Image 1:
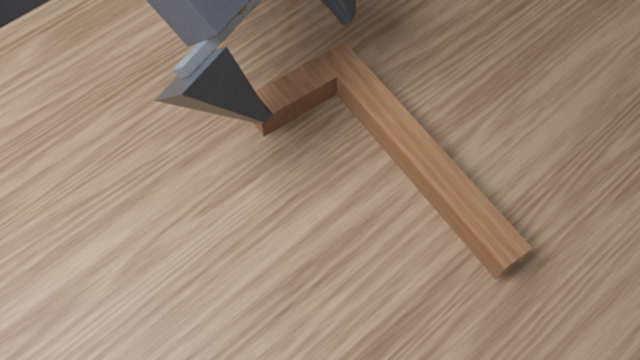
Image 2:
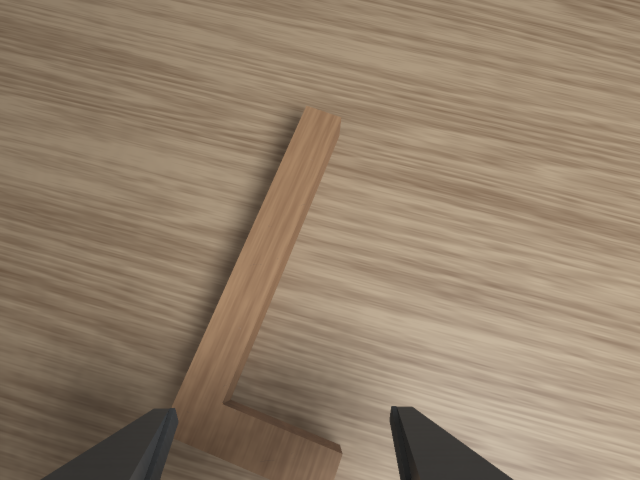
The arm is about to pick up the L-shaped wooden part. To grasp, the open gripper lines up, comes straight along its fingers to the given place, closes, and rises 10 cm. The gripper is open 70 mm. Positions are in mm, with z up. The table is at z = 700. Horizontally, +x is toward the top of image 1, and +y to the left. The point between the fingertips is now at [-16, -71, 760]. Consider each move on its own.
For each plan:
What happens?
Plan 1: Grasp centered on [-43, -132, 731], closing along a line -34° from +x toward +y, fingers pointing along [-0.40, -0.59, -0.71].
The fingers miss it, and close on air.
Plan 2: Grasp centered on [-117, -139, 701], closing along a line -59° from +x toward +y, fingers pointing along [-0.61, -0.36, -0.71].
A finger hits the L-shaped wooden part on the way in.
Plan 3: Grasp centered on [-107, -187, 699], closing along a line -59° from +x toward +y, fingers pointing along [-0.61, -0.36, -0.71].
A finger hits the table on the way in.
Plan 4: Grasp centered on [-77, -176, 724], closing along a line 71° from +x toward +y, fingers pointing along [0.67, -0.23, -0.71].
The fingers miss it, and close on air.
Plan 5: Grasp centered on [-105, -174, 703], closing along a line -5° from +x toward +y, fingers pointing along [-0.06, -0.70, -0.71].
A finger hits the L-shaped wooden part on the way in.
